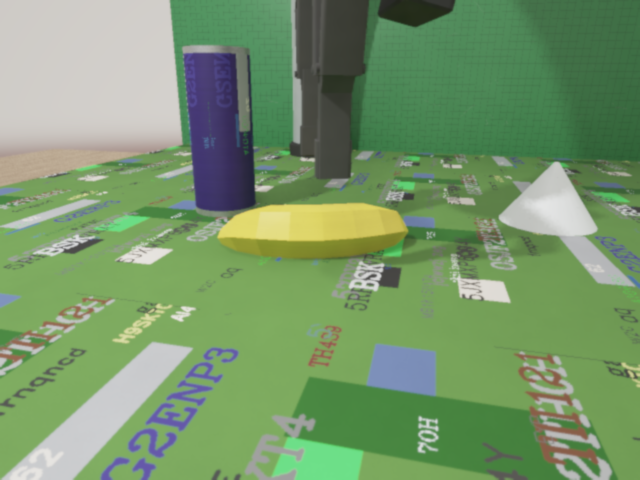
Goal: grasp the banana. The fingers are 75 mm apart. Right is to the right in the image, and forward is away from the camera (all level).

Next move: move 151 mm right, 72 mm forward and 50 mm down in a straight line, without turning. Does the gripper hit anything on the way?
No.
